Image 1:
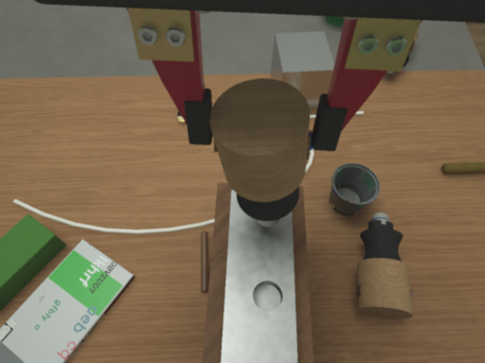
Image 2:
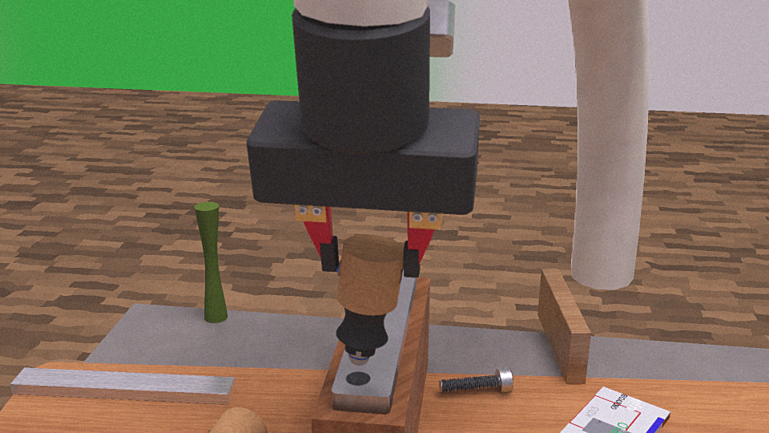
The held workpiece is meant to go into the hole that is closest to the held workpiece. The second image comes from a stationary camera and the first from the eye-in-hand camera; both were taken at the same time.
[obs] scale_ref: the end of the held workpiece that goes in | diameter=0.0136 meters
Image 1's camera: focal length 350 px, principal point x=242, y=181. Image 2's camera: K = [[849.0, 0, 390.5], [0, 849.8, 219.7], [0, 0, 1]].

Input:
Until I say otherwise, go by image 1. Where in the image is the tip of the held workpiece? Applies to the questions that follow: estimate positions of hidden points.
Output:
x=269, y=208
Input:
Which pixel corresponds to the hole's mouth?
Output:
x=267, y=214
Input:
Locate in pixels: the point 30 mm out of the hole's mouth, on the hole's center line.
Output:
x=272, y=188
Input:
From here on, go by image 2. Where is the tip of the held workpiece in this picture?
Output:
x=358, y=360
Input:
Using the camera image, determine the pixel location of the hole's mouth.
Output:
x=358, y=378
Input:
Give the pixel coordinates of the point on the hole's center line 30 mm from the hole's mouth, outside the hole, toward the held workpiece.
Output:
x=357, y=335
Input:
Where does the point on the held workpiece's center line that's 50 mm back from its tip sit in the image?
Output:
x=368, y=288
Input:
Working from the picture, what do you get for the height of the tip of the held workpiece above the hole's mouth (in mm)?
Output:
11.5 mm
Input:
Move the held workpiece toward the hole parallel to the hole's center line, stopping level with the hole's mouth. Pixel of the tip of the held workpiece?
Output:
x=358, y=377
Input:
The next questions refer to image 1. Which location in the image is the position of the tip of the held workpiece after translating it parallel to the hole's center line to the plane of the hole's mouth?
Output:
x=267, y=217
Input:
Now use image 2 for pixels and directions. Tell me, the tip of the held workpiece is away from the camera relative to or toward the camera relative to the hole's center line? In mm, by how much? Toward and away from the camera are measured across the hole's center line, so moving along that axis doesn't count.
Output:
Away, 1.7 mm
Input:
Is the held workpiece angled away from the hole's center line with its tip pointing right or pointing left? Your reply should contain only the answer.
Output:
Left
